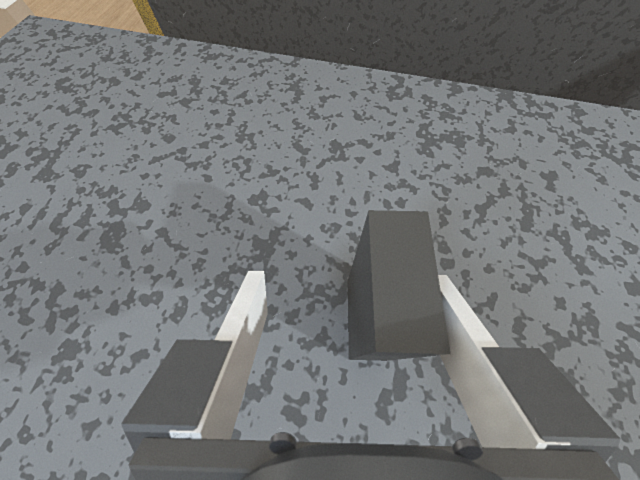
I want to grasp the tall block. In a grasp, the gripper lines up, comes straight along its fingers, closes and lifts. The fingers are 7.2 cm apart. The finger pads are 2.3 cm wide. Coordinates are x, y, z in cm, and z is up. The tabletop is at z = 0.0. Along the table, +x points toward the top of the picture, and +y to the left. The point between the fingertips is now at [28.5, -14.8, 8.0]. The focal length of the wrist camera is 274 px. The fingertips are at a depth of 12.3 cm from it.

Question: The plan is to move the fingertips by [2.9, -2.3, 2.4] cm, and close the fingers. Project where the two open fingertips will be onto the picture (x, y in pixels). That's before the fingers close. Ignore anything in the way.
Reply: [314, 210] and [489, 213]

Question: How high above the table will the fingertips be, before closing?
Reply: 10.4 cm

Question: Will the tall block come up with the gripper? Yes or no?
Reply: Yes

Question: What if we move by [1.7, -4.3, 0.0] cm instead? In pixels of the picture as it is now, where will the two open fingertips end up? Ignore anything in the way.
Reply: [357, 257] and [510, 260]

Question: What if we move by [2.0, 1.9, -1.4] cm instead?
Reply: [237, 262] and [374, 264]

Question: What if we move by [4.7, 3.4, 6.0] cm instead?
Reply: [139, 105] and [359, 108]

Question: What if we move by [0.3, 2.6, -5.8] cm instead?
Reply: [242, 310] and [353, 313]

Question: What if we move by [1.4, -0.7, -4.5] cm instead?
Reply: [292, 288] and [408, 290]

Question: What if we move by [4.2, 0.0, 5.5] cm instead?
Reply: [245, 129] and [462, 131]

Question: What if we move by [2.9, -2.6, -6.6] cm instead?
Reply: [322, 275] and [423, 278]
